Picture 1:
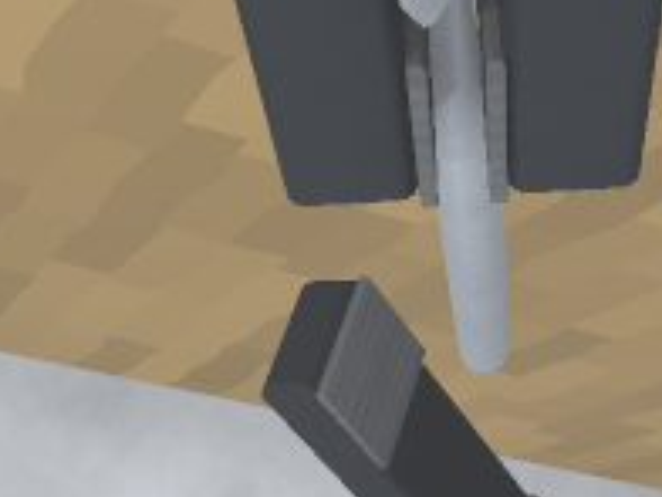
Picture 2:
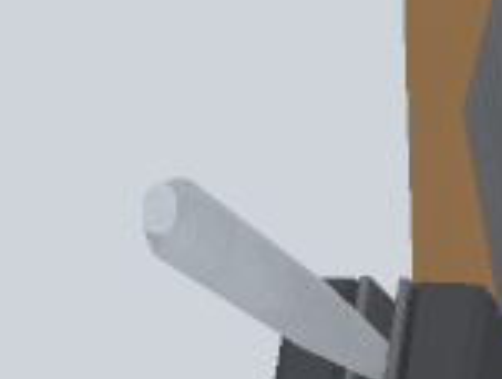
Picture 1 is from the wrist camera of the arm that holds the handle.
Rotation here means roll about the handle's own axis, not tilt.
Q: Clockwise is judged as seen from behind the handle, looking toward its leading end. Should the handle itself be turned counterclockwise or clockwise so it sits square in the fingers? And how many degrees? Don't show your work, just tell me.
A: 8 degrees counterclockwise
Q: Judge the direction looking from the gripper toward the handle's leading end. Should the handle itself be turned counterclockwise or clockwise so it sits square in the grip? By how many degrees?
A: 8 degrees counterclockwise
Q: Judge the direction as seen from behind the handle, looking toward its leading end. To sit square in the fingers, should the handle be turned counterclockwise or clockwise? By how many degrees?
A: 8 degrees counterclockwise
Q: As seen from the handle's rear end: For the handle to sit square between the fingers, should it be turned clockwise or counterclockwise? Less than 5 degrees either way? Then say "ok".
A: counterclockwise
